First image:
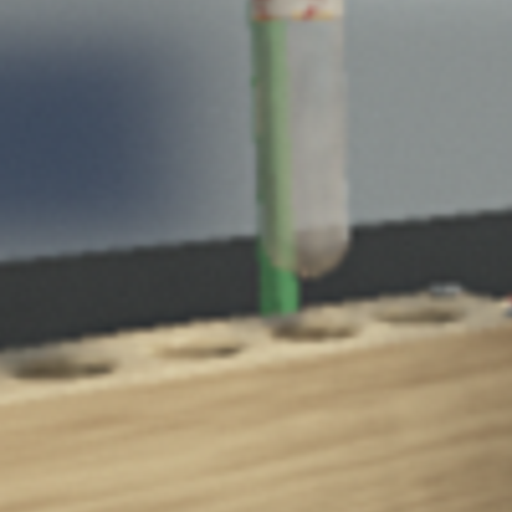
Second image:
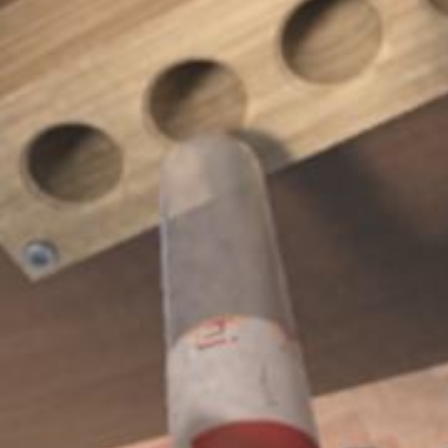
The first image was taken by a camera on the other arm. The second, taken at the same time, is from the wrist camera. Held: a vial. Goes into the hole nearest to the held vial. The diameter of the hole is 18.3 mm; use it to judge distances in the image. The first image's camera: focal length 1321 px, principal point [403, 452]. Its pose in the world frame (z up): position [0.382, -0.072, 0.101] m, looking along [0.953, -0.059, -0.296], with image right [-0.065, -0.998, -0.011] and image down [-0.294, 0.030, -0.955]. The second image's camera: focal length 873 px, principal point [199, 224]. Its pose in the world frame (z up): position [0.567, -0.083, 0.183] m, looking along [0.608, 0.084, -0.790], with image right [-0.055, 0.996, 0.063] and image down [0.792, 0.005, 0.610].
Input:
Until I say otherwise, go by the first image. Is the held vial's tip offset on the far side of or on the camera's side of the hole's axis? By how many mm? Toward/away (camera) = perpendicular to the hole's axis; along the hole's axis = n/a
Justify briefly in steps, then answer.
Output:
The first image: tip at [306, 273], hole at [312, 331]
The second image: tip at [207, 157], hole at [199, 108]
Let g be the gap along the axis, d the offset away from the first image's camera, and s the offset to the right in the first image
s ≈ -0.9 mm
In the first image it looks 11.6 mm out along the axis: 0.98 g + 0.21 d = 11.6
In the second image it looks 8.5 mm out along the axis: 0.51 g + 0.85 d - 0.13 s = 8.5
Solving: g = 11.2 mm, d = 3.2 mm
So: 3.2 mm to the far side

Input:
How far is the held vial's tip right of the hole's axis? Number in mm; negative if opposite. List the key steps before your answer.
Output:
Tip at [306, 273], hole at [312, 331]
Gap along the axis ≈ 11.2 mm
Pushed straight in, it lands at [308, 328]
Its miss has a component of 4.4 px left
Scale that way ≈ 4.91 px/mm
Offset = 4.4 / 4.91 = 0.9 mm
So: -0.9

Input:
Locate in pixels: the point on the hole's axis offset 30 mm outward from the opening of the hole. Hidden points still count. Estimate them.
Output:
[307, 181]

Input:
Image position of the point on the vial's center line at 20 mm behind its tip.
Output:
[302, 173]

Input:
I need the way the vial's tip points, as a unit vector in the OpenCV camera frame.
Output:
[0.01, 0.96, 0.30]

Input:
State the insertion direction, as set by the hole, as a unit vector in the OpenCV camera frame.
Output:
[0.01, 0.96, 0.30]

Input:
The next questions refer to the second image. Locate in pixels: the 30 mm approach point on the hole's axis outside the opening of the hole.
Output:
[211, 206]

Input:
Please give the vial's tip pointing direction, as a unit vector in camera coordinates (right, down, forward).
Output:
[-0.06, -0.61, 0.79]

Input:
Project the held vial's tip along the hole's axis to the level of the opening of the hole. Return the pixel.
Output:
[203, 123]
